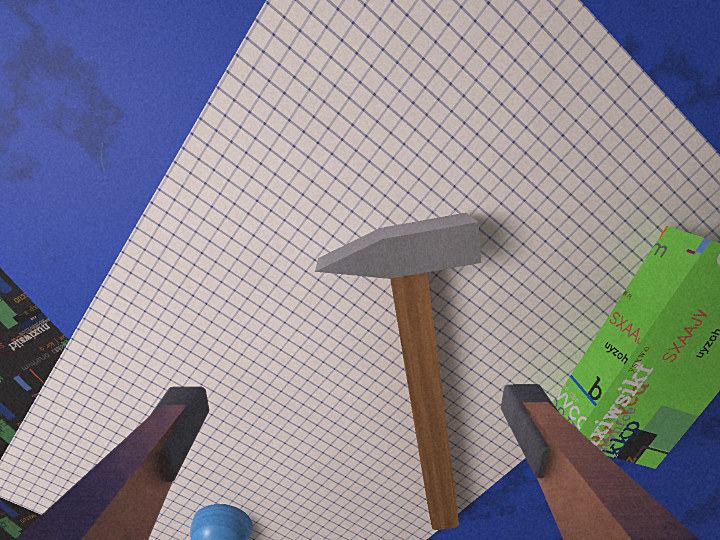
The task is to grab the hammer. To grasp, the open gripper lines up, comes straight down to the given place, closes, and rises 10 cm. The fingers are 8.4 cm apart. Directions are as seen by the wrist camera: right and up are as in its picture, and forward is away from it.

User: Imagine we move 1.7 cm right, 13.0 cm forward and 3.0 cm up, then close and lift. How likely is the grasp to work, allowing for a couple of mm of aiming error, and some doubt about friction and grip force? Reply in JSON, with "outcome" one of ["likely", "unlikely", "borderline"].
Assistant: {"outcome": "borderline"}

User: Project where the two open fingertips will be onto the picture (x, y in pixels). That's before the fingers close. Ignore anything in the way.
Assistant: (318, 281) and (452, 281)

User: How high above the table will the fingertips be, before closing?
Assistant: 2.0 cm

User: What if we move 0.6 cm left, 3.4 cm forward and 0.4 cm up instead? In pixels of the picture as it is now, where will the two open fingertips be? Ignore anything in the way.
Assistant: (229, 356) and (451, 354)

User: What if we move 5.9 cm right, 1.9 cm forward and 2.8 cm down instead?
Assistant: (406, 464) and (654, 461)
